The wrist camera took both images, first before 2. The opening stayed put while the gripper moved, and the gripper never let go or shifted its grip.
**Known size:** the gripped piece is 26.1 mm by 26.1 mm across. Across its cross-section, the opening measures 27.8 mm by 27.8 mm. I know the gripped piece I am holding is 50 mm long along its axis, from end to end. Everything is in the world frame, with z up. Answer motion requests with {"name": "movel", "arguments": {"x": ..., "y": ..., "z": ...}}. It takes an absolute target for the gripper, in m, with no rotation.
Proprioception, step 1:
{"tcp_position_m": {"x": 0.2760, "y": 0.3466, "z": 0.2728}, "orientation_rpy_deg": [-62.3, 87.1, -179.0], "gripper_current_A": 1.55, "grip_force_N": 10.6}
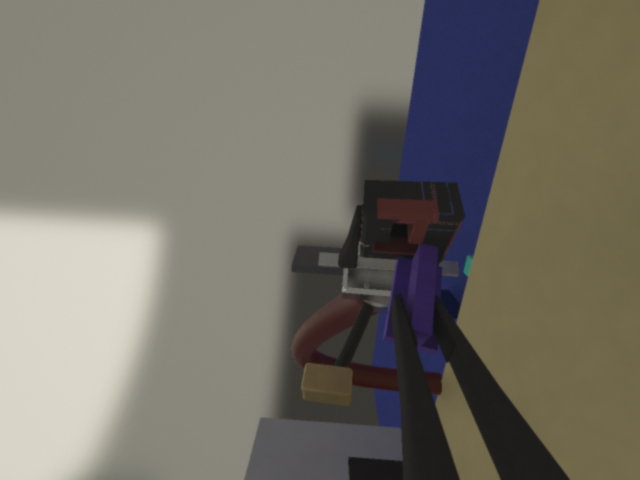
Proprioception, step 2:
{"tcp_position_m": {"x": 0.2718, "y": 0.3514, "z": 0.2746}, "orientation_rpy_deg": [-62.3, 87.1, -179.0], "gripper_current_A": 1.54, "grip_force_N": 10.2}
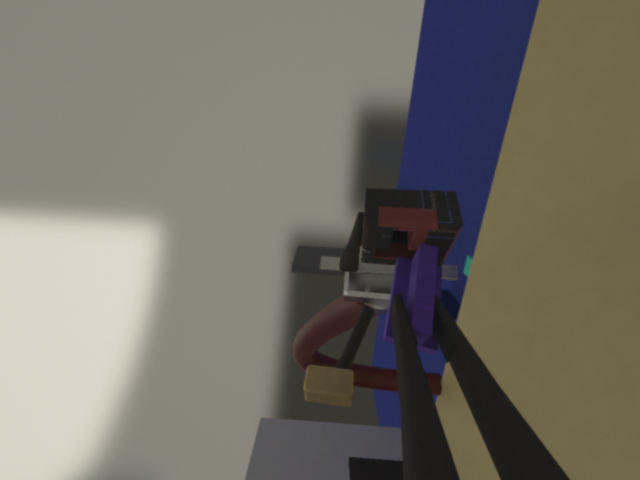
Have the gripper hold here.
{"name": "movel", "arguments": {"x": 0.2718, "y": 0.3514, "z": 0.2746}}
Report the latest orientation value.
[-62.3, 87.1, -179.0]
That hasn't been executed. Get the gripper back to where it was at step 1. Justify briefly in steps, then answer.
Now at {"x": 0.2718, "y": 0.3514, "z": 0.2746}
Move by {"x": 0.0042, "y": -0.0048, "z": -0.0018}
x: 0.2718 + 0.0042 = 0.2760
y: 0.3514 - 0.0048 = 0.3466
z: 0.2746 - 0.0018 = 0.2728
Answer: {"name": "movel", "arguments": {"x": 0.2760, "y": 0.3466, "z": 0.2728}}
